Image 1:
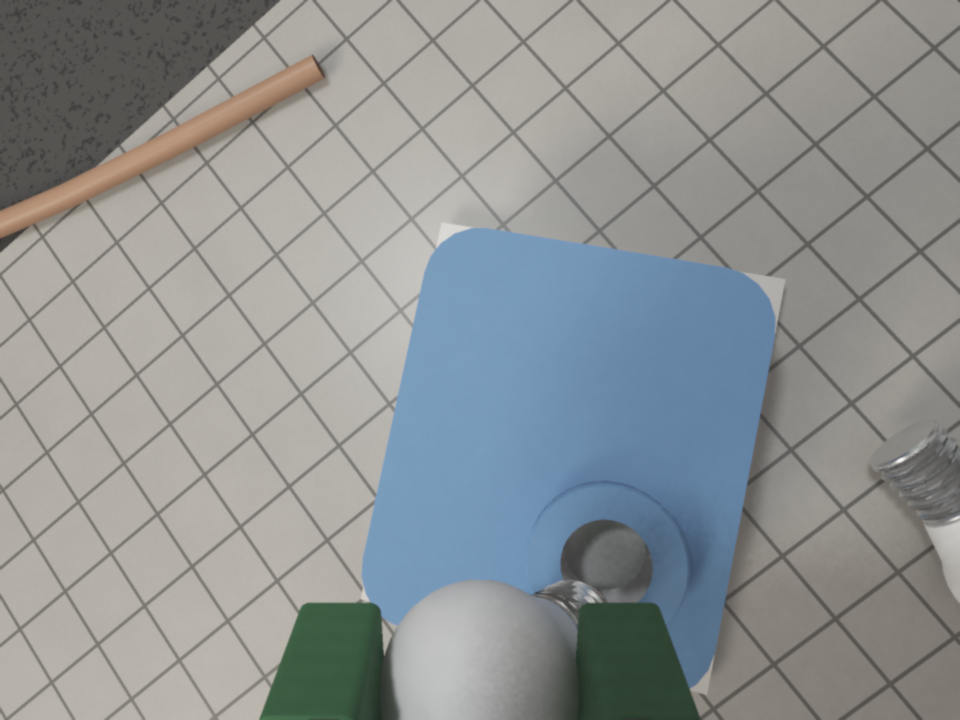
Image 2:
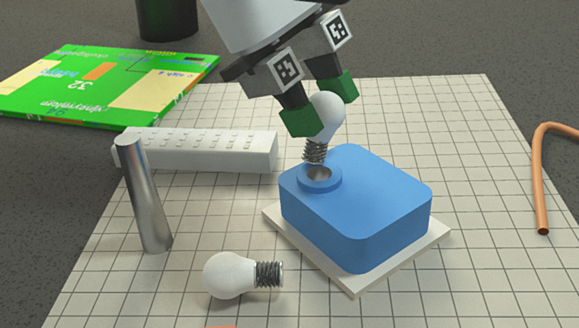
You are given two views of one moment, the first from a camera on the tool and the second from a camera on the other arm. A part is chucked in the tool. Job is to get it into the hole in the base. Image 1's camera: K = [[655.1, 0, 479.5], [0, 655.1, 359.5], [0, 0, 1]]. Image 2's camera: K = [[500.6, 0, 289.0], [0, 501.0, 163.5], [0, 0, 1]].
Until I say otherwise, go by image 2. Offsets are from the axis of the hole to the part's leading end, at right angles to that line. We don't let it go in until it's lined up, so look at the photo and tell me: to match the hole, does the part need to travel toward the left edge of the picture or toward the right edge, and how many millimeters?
Toward the right edge, 3.5 mm

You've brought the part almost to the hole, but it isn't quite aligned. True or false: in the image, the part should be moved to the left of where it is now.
False
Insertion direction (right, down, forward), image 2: [0.06, 0.82, 0.57]
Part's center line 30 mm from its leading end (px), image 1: (475, 686)
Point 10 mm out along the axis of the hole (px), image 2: (318, 158)
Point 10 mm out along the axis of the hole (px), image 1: (607, 581)
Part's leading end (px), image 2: (312, 160)
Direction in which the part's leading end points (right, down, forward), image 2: [-0.21, 0.92, 0.32]
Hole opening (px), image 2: (319, 173)
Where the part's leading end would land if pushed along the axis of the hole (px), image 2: (312, 164)
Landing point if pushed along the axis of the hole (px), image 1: (577, 618)
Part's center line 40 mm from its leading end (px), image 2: (329, 93)

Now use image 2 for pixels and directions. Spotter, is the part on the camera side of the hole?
No

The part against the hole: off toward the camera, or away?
away

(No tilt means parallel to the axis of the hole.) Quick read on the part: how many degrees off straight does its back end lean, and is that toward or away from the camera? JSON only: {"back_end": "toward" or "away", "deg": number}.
{"back_end": "away", "deg": 17}

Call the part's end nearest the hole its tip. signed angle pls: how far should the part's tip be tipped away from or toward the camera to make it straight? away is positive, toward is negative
+17°
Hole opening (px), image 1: (605, 565)
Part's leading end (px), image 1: (577, 624)
